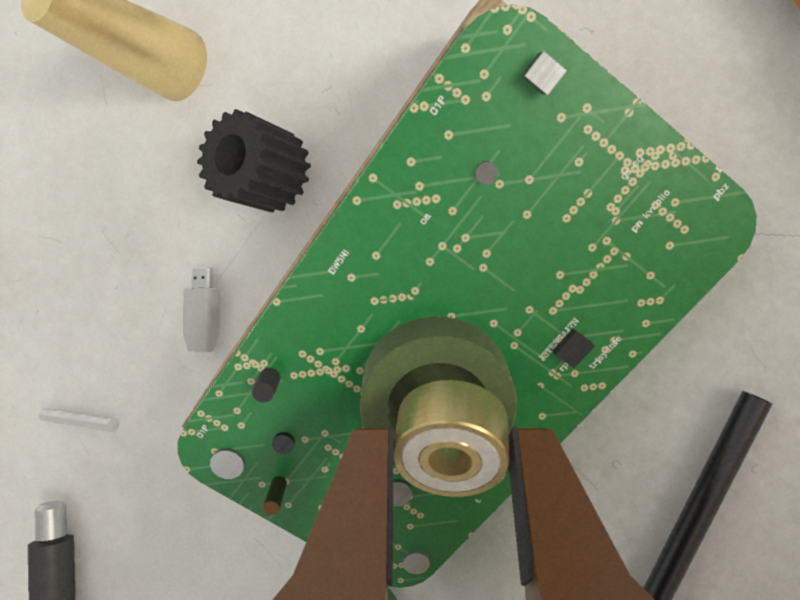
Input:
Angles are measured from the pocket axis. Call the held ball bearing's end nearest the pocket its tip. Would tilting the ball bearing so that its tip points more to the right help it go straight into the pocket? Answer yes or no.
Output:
no
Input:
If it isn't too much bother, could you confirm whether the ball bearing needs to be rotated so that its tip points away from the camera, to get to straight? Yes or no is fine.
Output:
Yes
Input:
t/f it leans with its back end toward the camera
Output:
false
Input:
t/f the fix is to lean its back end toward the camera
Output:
true
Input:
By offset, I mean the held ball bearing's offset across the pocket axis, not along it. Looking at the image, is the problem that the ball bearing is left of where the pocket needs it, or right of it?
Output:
It's right of it.
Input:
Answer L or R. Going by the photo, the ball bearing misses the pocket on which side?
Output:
R
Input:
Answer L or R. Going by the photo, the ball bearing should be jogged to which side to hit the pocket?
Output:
L
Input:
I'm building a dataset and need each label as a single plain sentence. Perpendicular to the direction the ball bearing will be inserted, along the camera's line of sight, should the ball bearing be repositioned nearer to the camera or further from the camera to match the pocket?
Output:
It should be repositioned further from the camera.
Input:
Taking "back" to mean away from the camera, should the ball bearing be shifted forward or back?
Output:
back
